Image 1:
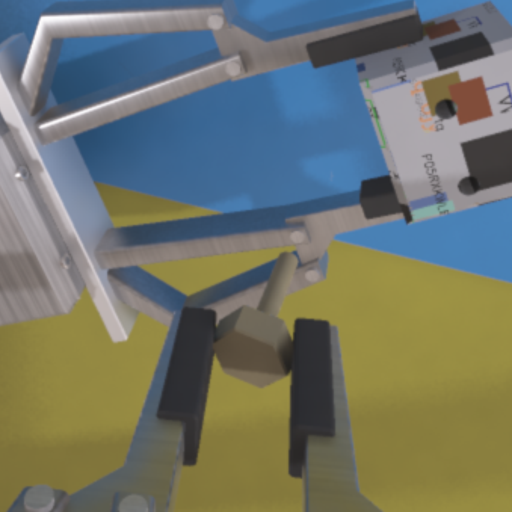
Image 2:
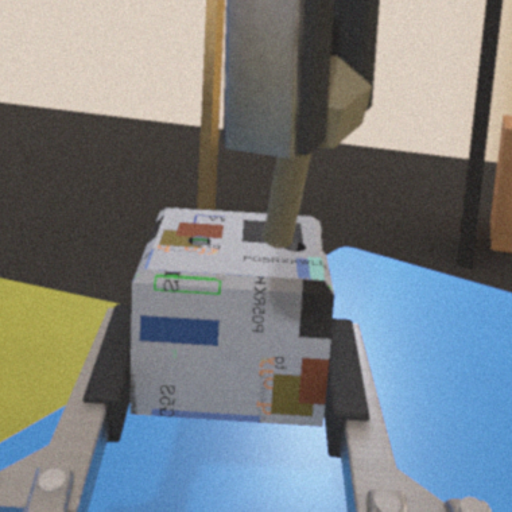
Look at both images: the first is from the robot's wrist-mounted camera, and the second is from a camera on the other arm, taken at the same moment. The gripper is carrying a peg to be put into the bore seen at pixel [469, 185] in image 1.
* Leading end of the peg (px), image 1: (289, 257)
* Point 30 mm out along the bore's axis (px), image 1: (494, 249)
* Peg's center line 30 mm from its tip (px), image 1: (251, 352)
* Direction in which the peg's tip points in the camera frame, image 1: [0.33, -0.48, 0.81]
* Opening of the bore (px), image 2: (294, 246)
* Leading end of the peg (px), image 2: (277, 241)
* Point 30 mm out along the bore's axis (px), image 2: (303, 127)
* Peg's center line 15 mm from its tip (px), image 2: (291, 169)
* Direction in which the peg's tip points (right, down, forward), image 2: [-0.12, 0.85, 0.51]
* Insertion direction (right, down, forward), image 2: [-0.05, 0.97, 0.22]
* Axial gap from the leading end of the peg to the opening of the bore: 22.3 mm
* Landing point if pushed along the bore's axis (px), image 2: (268, 358)
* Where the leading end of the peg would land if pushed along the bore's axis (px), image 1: (290, 211)
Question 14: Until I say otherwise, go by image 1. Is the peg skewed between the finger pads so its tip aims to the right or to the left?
Right
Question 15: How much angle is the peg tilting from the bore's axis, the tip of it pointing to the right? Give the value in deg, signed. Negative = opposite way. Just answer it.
17
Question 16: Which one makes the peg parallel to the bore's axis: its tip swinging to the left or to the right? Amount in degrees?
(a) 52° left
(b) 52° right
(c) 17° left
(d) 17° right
c
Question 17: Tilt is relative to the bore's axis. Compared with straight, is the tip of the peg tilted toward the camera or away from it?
The tip is tilted 7° toward the camera.
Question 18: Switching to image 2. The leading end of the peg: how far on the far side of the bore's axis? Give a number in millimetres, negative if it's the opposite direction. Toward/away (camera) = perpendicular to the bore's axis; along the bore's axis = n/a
-48.3
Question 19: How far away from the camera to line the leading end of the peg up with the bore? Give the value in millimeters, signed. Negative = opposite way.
48.3
